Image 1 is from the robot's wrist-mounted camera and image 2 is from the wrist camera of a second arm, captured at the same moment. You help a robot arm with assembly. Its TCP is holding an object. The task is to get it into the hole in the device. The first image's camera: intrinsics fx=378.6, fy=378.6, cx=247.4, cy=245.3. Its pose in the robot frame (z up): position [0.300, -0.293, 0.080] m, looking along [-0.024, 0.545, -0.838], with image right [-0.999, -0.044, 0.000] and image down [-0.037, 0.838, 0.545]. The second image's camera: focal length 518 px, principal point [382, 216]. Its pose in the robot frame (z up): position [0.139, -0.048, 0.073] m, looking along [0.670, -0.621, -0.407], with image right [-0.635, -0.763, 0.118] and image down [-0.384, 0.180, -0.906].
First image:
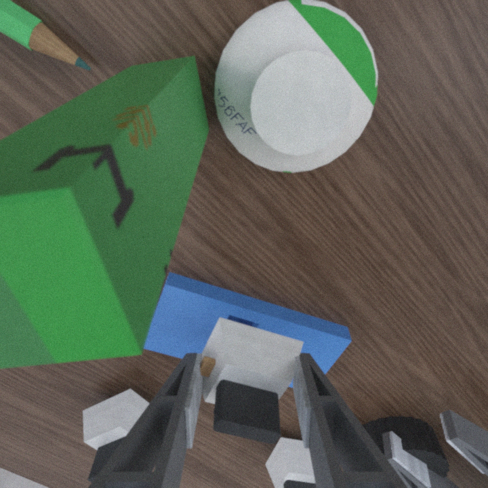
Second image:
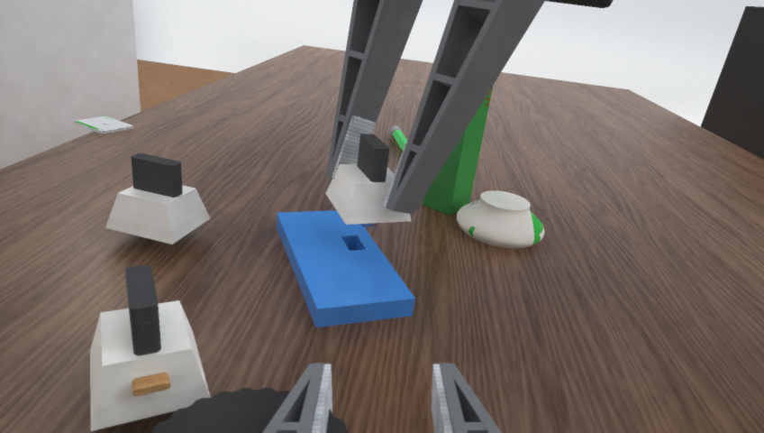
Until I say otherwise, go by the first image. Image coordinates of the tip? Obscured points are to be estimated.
[247, 341]
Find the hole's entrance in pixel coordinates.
[240, 326]
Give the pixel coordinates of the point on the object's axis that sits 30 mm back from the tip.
[247, 412]
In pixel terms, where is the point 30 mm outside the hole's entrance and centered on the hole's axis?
[239, 389]
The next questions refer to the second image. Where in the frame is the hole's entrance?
[353, 242]
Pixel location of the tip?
[365, 221]
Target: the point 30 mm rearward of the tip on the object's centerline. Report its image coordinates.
[372, 156]
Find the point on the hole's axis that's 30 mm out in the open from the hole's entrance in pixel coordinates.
[360, 179]
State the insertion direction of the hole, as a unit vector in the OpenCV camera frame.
[-0.12, 0.91, 0.41]
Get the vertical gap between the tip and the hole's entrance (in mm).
10.9 mm
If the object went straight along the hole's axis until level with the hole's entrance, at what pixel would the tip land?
[362, 243]
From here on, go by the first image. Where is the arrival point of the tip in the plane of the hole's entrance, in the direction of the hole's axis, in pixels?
[247, 321]
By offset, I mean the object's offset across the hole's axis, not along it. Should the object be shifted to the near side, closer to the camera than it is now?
No
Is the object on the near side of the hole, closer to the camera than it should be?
Yes
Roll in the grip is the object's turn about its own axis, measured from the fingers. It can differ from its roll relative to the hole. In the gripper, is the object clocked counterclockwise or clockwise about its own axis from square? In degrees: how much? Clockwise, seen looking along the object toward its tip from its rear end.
clockwise, 22 degrees
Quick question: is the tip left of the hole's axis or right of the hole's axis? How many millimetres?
right, 2.6 mm
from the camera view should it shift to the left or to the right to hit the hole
to the left
